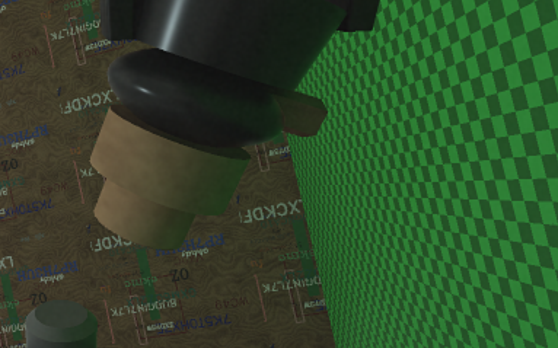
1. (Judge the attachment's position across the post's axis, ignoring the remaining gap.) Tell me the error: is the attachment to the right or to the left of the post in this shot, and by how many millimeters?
To the right, 15.4 millimeters

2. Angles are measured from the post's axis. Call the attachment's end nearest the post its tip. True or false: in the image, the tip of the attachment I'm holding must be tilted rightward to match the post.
True

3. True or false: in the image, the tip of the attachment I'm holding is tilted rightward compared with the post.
False

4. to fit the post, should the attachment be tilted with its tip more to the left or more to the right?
right

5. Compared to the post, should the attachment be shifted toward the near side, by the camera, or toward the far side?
Toward the near side, 11.7 mm.

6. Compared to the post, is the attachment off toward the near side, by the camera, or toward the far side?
Toward the far side, 11.7 mm.
